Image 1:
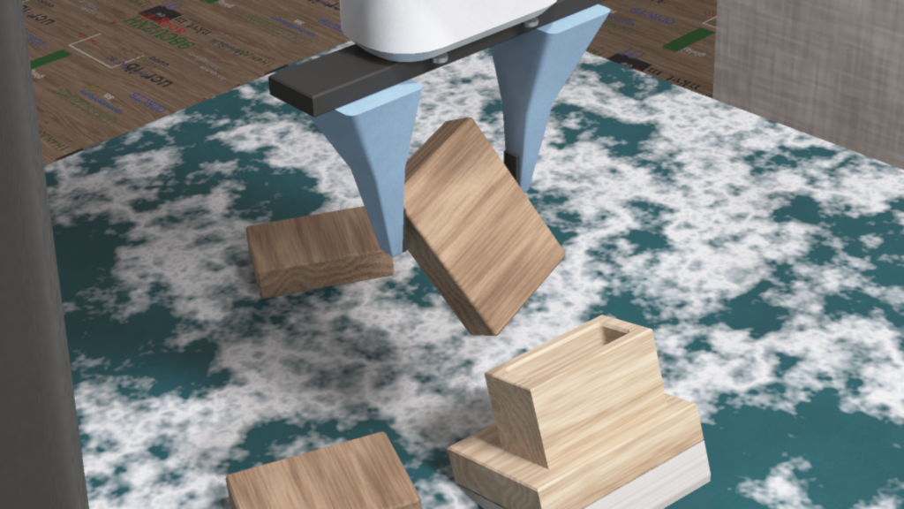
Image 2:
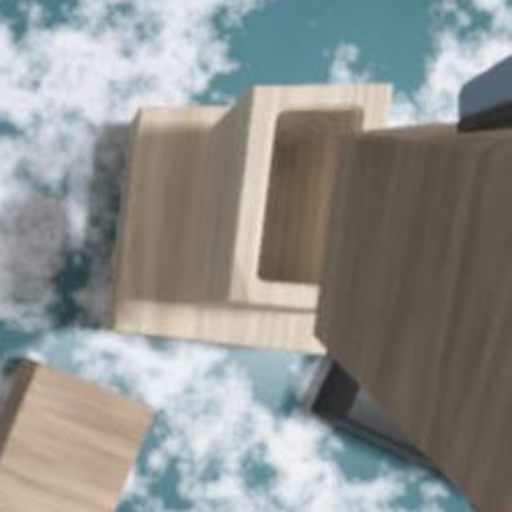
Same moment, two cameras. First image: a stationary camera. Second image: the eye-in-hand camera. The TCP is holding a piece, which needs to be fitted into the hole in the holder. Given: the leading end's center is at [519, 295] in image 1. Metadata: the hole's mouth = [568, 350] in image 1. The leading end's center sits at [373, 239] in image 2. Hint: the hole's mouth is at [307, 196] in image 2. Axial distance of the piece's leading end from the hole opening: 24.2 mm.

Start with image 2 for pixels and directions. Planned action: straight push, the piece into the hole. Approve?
No. Swing the piece's rear end 16° up in the image and 14° away from the camera, pivoting on its leading end. Roll it 7° clockwise, as seen from its rear end. Shift the piece 11.9 mm up in the image and 5.5 mm away from the camera. Then guide it straight in.
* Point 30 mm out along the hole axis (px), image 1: [548, 263]
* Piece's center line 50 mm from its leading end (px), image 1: [430, 170]
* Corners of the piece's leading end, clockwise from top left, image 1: [541, 257], [564, 256], [497, 336], [474, 335]
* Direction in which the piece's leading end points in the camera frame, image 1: [0.55, 0.75, 0.37]
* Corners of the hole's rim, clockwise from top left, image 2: [278, 108], [360, 107], [337, 287], [257, 280]
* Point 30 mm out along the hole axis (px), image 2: [406, 155]
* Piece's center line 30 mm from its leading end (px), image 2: [481, 289]
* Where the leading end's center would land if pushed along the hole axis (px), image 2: [300, 255]
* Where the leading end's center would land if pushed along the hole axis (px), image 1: [535, 366]

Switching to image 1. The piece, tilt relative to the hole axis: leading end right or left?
Right

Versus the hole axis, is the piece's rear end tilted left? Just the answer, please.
Yes
